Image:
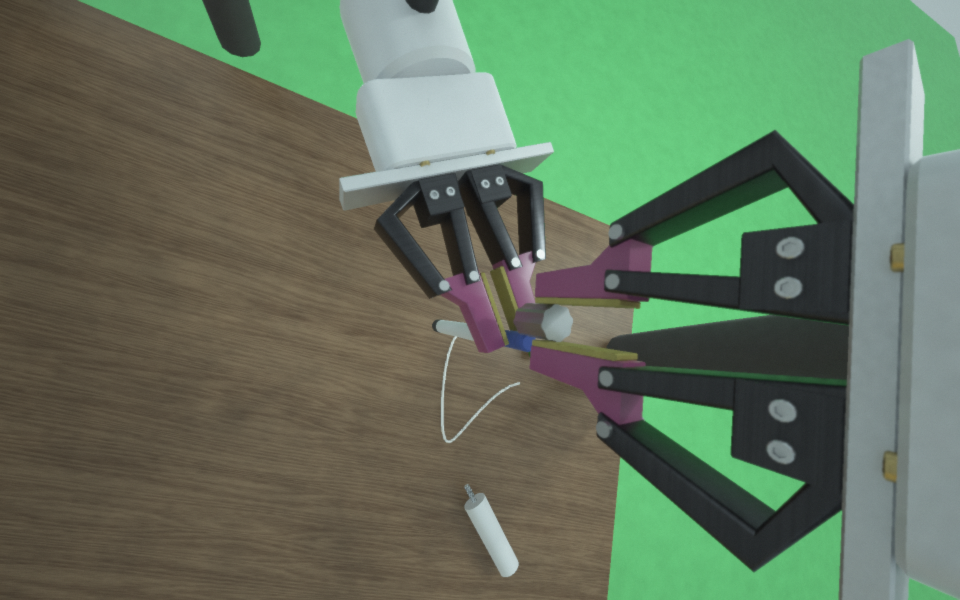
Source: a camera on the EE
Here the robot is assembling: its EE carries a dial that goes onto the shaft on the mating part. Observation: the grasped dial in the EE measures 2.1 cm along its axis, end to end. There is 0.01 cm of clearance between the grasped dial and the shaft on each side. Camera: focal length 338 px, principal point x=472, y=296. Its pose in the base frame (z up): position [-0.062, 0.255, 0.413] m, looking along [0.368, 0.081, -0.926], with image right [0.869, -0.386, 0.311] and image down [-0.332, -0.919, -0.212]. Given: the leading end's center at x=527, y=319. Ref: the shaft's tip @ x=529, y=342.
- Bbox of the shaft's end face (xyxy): [522, 335, 535, 349]
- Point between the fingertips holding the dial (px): x=543, y=321
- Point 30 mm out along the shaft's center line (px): x=573, y=350
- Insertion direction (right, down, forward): [-0.38, 0.03, 0.92]
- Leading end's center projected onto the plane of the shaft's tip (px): x=525, y=319
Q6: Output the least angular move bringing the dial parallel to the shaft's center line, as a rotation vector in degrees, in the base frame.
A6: [-1, 0, 0]
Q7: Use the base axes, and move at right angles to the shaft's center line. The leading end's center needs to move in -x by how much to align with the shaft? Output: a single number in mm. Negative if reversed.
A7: 2
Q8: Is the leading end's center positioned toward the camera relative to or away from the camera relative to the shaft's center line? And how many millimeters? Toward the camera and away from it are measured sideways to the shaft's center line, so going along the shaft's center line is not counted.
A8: Toward, 3 mm
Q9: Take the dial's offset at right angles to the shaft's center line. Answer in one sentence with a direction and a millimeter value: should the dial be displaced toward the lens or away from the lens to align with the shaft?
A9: It should be displaced 3 mm away from the lens.
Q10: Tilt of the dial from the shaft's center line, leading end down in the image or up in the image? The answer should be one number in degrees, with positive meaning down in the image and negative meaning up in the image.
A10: -1
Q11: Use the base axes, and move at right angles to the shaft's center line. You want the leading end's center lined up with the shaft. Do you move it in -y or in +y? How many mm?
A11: -y, 10 mm
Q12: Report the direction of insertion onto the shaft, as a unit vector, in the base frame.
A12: [0.00, 0.20, -0.98]
